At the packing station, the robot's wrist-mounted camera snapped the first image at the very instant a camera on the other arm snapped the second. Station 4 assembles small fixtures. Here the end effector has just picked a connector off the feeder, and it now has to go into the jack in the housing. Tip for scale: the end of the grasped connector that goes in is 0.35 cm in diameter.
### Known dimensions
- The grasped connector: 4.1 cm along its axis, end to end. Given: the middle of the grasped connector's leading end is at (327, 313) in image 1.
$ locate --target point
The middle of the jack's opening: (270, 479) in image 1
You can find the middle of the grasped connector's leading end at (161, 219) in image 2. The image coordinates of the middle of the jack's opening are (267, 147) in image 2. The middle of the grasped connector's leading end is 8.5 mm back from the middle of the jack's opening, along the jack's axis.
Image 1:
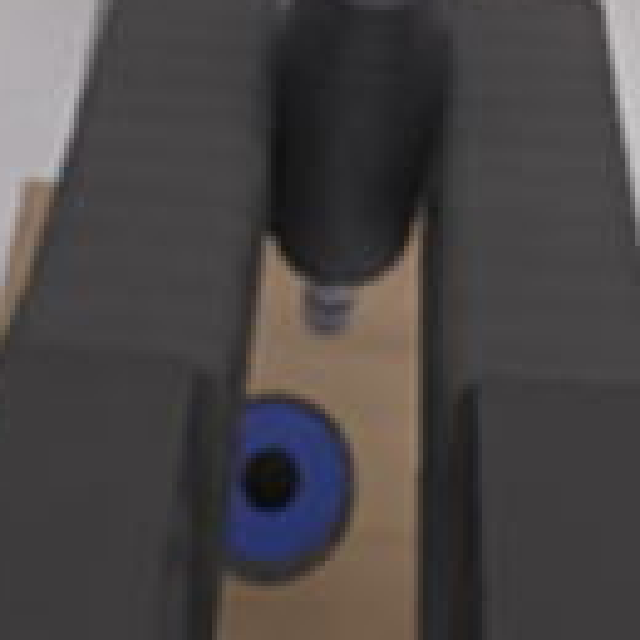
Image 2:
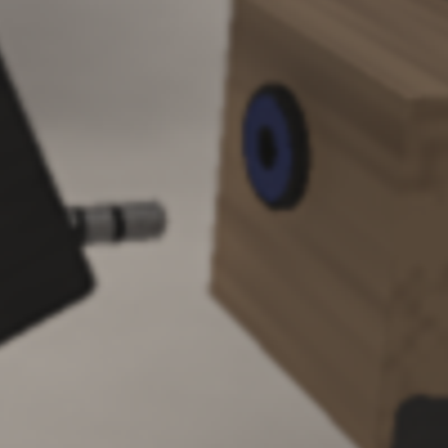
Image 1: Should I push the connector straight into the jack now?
Not yet. Shift the connector 3 mm to the left and 7 mm toward the viewer. Then guide it straight in.
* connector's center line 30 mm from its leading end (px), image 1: (360, 73)
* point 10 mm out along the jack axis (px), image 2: (163, 156)
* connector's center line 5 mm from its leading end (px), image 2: (109, 223)
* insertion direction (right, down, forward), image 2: [0.92, -0.02, 0.39]
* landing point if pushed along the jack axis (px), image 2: (247, 211)
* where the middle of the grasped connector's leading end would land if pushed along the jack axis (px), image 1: (323, 368)
